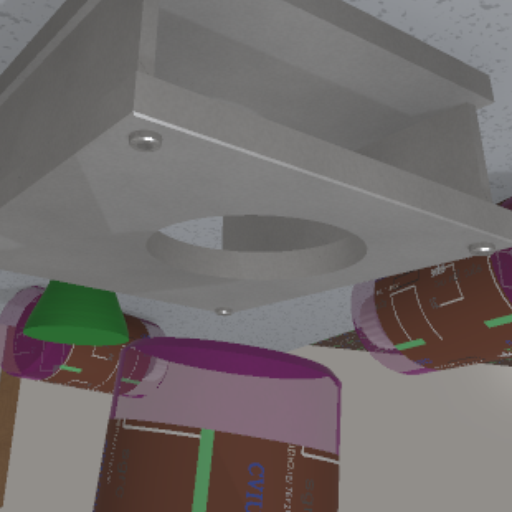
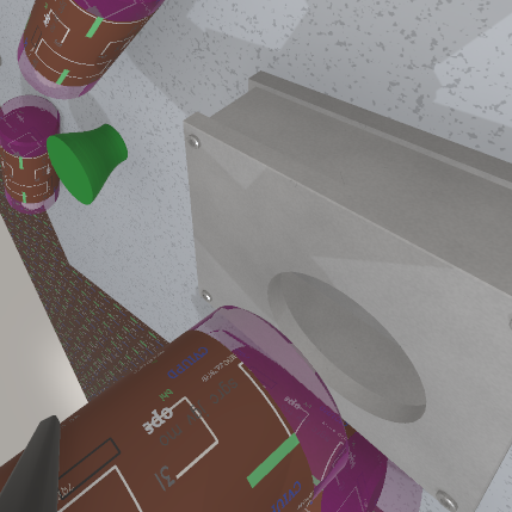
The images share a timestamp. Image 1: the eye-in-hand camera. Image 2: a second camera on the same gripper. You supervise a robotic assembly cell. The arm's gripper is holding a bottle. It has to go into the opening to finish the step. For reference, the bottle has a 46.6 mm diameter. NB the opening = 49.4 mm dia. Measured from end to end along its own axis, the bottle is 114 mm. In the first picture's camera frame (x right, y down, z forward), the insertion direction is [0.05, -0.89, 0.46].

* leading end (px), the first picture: [229, 359]
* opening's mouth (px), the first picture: [254, 251]
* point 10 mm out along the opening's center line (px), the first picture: [254, 296]
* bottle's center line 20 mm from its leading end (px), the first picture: [219, 463]
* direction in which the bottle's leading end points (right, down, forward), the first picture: [0.15, -0.88, 0.45]
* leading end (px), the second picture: [276, 379]
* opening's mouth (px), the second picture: [336, 344]
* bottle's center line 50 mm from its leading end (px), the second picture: [137, 499]
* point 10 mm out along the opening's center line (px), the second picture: [316, 366]
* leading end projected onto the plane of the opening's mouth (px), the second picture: [324, 327]
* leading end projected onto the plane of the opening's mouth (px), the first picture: [230, 252]
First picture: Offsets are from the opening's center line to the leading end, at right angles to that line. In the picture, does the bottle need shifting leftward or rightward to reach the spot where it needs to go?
It needs shifting rightward.
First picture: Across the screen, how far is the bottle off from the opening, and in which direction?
5 mm to the left
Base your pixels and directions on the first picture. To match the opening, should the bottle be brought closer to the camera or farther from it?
Closer
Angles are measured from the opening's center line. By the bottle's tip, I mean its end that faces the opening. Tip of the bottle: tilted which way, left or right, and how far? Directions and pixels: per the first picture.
5° to the right
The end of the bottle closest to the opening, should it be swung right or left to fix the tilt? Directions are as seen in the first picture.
It should be swung left.
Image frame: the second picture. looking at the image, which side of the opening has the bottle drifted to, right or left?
left
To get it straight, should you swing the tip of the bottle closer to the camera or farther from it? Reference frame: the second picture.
closer
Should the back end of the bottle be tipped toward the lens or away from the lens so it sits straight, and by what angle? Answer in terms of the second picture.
Away from the lens, 3°
